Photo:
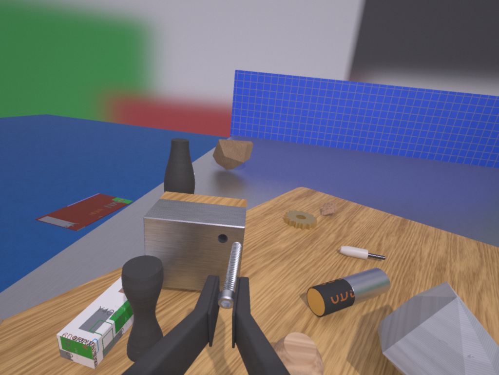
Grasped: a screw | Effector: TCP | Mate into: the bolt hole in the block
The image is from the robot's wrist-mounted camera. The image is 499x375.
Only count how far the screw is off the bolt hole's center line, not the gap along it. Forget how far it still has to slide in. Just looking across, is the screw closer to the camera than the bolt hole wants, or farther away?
closer
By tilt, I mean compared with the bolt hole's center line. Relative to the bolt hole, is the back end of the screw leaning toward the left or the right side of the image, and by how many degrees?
Toward the left side, 2 degrees
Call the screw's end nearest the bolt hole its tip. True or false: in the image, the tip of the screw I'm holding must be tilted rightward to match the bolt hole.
False
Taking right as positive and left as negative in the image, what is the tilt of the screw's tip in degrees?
2°
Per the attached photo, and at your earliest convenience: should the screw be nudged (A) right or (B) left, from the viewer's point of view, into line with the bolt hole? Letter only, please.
B
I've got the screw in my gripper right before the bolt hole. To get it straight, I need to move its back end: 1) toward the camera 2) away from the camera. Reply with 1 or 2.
1
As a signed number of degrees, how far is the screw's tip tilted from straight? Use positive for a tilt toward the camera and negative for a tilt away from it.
+11°
